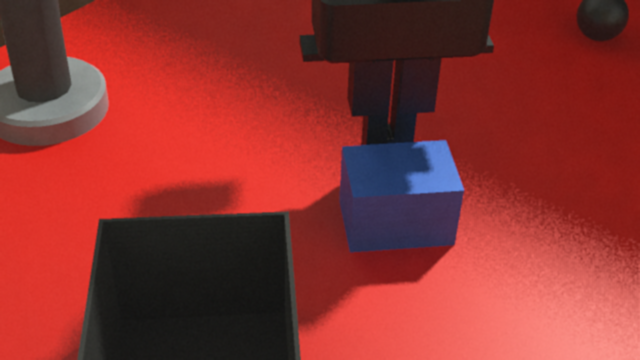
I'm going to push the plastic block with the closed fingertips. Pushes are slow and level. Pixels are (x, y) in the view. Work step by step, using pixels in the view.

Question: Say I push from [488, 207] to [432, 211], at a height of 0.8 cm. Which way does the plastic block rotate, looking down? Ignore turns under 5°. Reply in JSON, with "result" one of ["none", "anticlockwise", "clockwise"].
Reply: Center of mass: [398, 195]
The line of the push goes through the center of mass.
That leaves almost no lever to turn it.
Answer: {"result": "none"}
